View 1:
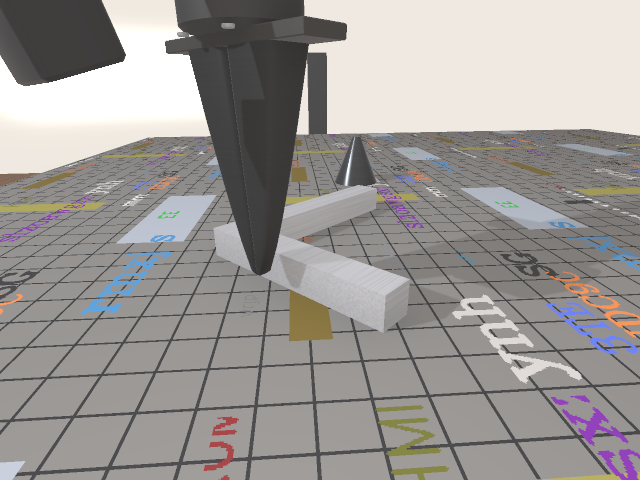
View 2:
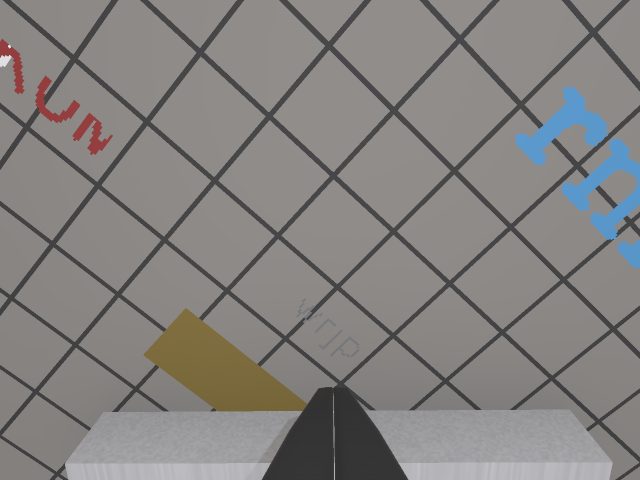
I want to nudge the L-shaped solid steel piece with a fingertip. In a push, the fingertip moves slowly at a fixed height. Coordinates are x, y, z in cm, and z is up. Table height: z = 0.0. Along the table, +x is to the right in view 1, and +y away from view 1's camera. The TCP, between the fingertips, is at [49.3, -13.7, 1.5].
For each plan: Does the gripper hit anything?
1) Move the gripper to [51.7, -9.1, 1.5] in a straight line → Yes
